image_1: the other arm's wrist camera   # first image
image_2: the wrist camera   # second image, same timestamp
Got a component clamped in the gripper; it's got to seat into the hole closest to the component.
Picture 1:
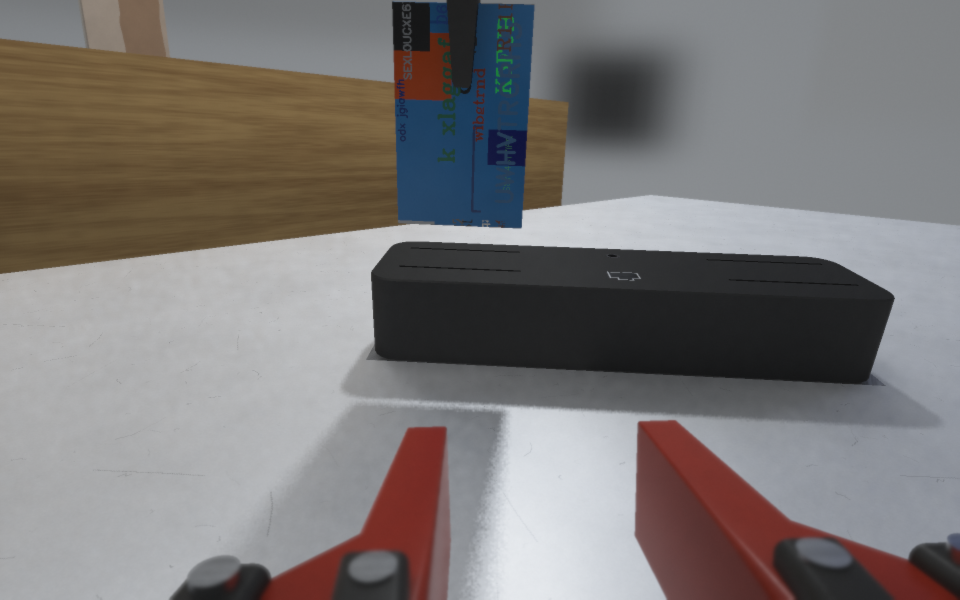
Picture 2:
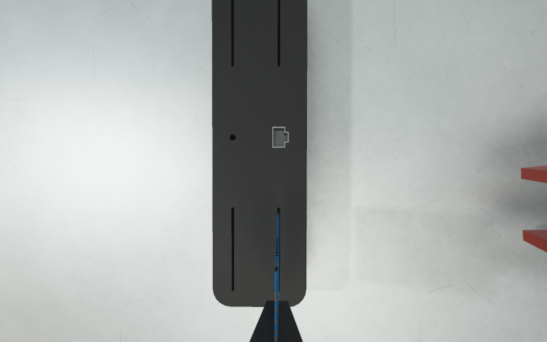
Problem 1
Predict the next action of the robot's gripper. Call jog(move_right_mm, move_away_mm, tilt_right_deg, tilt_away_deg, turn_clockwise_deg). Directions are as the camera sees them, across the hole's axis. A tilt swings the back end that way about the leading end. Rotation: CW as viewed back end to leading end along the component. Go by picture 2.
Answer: jog(0.0, 0.0, 0, 0, 0)
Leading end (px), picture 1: x=459, y=225
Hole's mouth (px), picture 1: x=459, y=268
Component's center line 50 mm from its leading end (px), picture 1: x=461, y=104
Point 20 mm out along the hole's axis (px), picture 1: x=459, y=224
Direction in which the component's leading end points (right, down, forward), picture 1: [-0.03, 0.93, 0.37]
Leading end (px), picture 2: x=278, y=259
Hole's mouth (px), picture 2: x=278, y=249
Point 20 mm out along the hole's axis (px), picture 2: x=278, y=260
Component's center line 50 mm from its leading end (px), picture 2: x=277, y=300
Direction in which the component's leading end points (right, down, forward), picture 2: [0.01, -0.01, 1.00]
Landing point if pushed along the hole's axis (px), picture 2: x=278, y=249
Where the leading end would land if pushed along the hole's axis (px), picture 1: x=459, y=268
